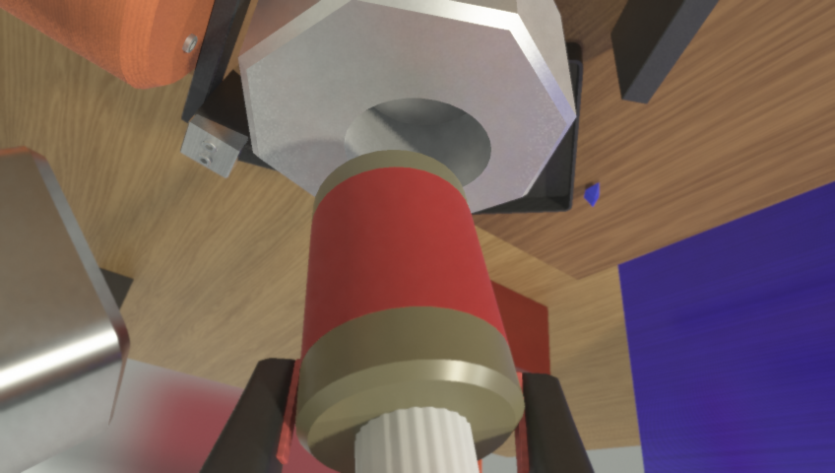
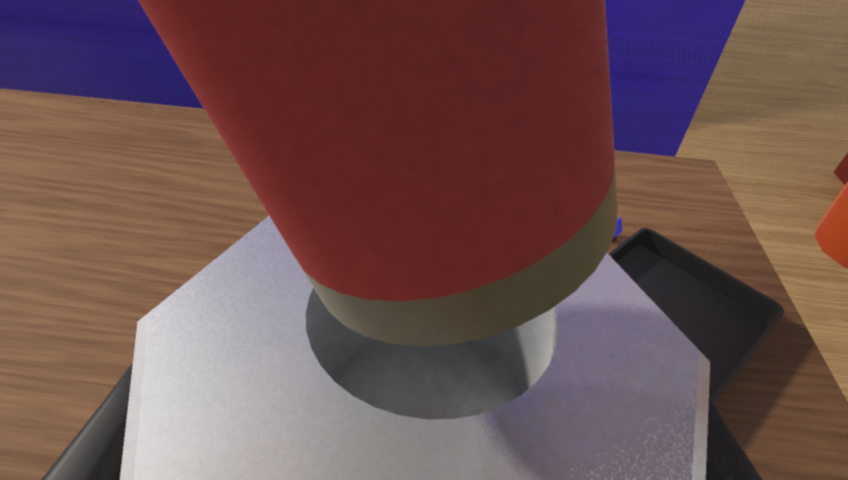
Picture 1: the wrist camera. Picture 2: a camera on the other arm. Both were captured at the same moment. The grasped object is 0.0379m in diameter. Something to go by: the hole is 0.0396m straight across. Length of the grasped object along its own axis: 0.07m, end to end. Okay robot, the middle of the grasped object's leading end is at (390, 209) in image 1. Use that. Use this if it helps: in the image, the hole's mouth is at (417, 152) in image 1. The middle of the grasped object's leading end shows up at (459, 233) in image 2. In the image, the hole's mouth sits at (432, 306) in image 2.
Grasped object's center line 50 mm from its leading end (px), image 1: (408, 391)
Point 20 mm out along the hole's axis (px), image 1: (413, 214)
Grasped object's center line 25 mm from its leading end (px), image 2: (398, 42)
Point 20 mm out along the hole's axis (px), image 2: (440, 203)
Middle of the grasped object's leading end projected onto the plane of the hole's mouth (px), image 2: (448, 332)
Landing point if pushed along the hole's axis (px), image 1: (396, 150)
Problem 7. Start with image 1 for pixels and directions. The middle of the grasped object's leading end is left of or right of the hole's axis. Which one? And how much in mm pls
Left, 5.8 mm
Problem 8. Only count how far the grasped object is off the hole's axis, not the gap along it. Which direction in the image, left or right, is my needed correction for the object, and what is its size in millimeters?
Right, 5.8 mm
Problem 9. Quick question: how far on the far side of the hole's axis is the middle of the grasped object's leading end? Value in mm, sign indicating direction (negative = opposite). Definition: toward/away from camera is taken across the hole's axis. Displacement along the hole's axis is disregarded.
-0.1
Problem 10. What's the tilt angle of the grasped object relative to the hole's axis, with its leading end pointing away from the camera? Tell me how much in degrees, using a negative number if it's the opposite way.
17.1
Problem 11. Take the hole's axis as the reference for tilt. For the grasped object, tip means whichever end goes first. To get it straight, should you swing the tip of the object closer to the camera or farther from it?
closer
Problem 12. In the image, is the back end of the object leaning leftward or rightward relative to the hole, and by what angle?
Rightward, 7.6°
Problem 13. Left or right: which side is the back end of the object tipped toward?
Right
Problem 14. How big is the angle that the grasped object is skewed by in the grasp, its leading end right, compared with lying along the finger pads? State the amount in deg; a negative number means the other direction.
-8.2
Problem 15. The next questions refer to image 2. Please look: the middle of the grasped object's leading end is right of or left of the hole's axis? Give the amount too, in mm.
Right, 2.9 mm
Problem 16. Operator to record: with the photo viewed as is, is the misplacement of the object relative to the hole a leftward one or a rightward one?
Rightward
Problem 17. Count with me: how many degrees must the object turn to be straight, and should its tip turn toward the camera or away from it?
2.2 degrees, toward the camera.
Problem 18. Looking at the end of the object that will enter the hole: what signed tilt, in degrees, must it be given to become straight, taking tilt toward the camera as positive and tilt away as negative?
2.2°
